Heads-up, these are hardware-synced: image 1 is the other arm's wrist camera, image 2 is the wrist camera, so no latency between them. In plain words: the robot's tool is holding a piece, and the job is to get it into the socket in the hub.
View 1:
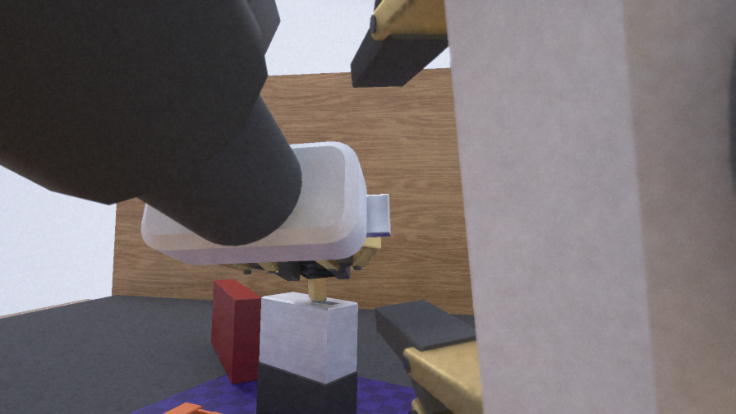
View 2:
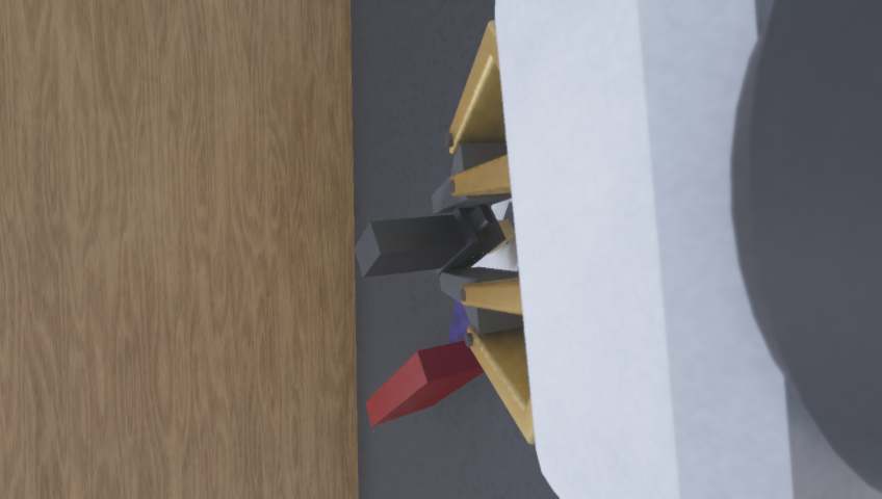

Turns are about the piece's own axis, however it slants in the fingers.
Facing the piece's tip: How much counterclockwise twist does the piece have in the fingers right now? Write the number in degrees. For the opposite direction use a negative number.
-26
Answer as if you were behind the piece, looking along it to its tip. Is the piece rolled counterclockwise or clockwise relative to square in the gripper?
Counterclockwise
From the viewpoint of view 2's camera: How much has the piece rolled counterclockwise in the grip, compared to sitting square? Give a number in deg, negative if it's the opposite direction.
26
